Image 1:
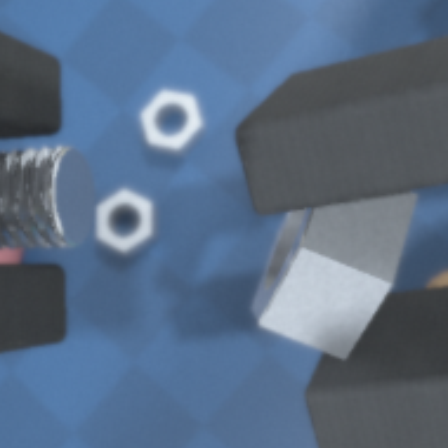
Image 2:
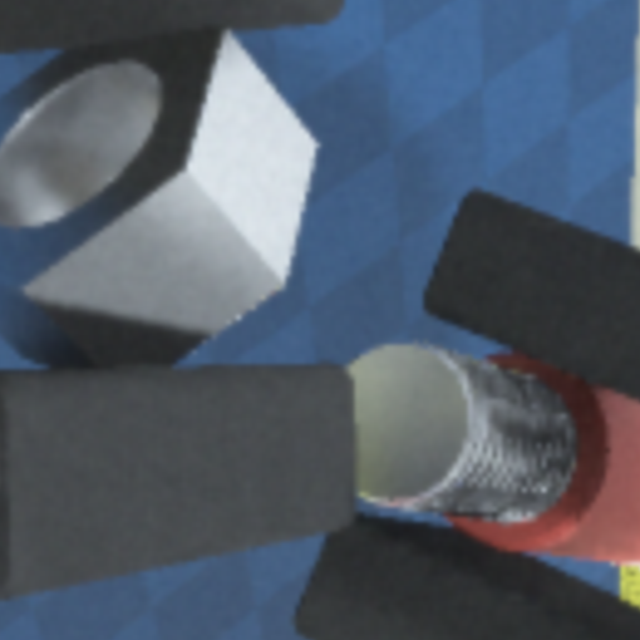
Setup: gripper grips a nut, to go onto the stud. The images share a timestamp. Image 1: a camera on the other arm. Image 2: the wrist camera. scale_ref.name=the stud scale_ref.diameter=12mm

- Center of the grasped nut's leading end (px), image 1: (286, 239)
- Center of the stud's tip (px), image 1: (76, 196)
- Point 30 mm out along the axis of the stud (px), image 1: (339, 181)
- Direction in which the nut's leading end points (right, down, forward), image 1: [-0.93, -0.38, 0.01]
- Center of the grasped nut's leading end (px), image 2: (170, 255)
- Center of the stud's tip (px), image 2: (395, 422)
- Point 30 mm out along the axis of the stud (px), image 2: (169, 369)
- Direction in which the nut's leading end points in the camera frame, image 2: [0.50, 0.58, 0.64]
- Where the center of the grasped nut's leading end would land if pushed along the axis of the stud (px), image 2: (338, 310)
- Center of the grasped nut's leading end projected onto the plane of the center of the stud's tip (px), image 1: (103, 245)

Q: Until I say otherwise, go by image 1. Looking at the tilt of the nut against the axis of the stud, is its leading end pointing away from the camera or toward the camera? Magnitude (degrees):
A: Toward, 21°

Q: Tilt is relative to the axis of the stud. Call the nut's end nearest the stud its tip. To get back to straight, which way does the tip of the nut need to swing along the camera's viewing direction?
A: Away from the camera

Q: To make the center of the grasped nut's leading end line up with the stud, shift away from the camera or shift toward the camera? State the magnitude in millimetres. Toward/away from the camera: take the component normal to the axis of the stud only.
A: Toward, 7.1 mm

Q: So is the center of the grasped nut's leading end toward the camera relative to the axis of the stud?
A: No

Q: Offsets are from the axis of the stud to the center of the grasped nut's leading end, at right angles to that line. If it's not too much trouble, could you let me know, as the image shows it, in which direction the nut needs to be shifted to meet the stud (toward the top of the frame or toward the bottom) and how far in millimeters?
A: Toward the top of the frame, 6.0 mm

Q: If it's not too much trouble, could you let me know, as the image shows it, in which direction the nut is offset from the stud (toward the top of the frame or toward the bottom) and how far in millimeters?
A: Toward the bottom of the frame, 6.0 mm

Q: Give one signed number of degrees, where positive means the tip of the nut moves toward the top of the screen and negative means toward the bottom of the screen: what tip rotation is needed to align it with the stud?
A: -25

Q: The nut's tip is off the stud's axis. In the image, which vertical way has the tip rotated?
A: Up
